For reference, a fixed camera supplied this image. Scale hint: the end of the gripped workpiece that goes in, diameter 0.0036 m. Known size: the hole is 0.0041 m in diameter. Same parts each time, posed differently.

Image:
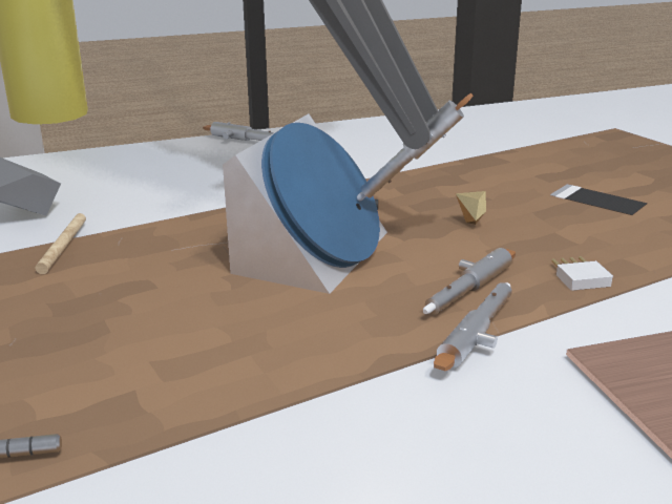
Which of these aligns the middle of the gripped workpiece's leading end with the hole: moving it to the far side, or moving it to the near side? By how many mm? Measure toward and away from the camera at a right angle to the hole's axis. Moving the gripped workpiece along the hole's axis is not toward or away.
1.8 mm to the near side
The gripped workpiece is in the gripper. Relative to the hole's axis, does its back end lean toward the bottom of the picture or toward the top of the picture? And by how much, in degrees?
11 degrees up

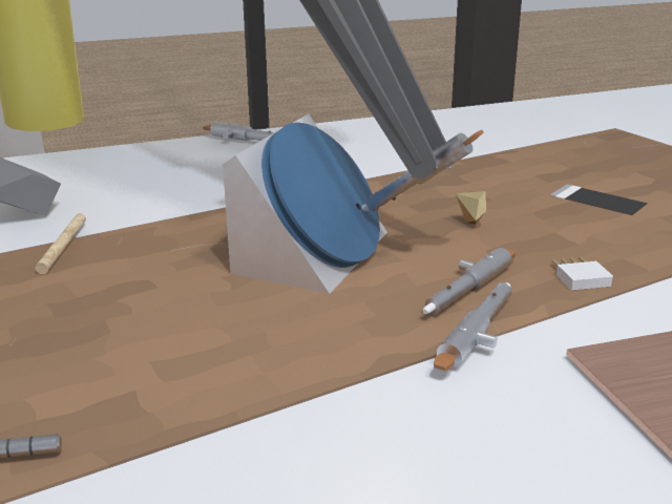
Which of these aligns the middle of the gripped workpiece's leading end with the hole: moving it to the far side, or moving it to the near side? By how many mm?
0.6 mm to the near side
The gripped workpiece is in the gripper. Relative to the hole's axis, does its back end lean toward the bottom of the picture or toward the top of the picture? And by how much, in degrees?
2 degrees up

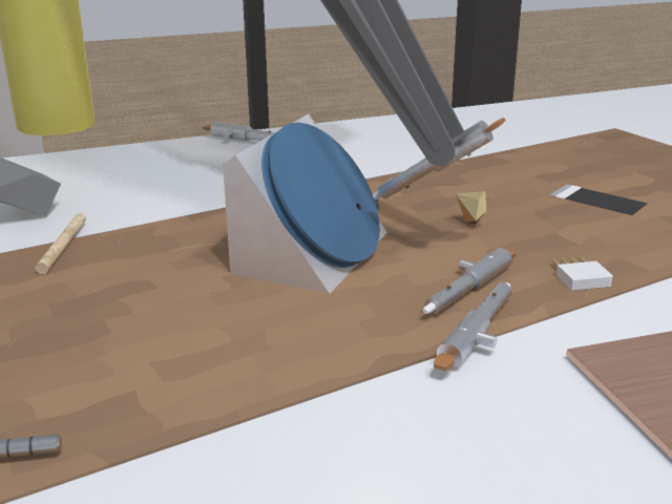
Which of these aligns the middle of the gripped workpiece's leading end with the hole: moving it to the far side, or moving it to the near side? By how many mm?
0.0 mm
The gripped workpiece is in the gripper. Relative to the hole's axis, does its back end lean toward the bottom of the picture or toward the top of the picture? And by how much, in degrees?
0 degrees

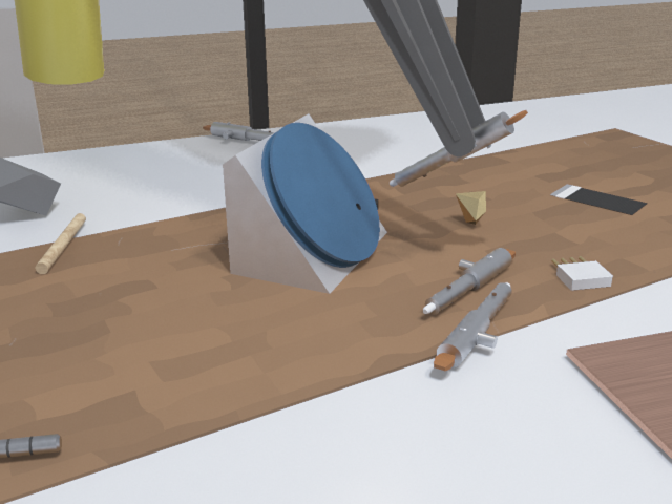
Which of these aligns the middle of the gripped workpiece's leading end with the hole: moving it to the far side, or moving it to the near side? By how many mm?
0.0 mm
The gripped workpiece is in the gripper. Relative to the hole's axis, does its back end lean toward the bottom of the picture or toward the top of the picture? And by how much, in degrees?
3 degrees down

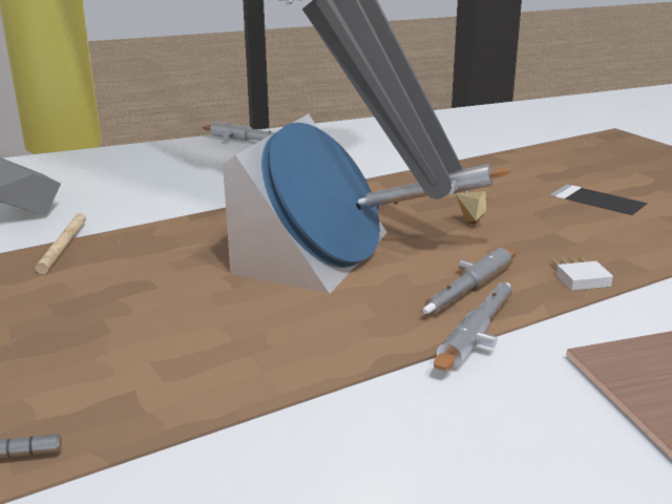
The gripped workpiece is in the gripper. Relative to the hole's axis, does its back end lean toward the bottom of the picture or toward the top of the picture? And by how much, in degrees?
18 degrees down

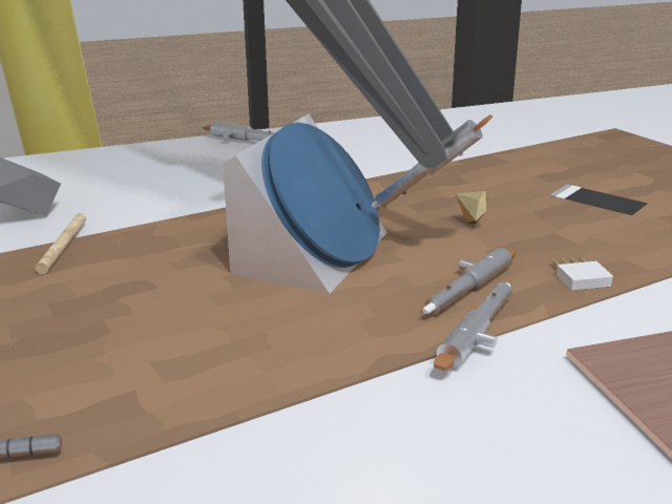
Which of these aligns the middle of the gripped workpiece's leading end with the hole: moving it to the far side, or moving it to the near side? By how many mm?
2.6 mm to the near side
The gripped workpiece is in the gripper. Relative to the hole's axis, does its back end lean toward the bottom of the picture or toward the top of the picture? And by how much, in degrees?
6 degrees up

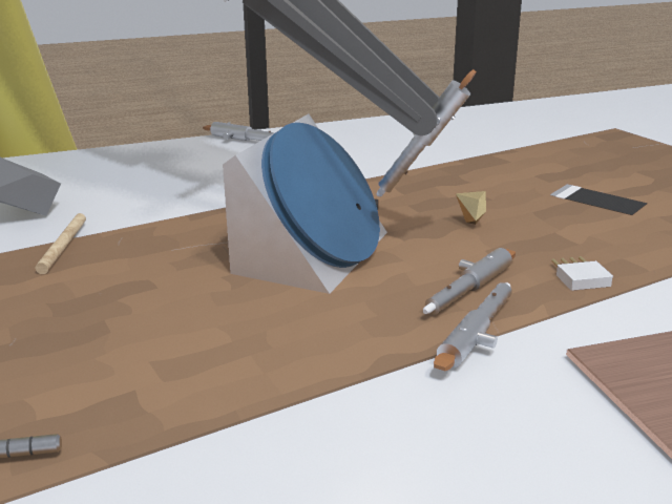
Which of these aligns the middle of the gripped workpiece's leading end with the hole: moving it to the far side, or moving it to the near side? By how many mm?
1.1 mm to the far side
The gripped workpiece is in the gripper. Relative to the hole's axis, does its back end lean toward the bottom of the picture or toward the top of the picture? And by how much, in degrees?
20 degrees up
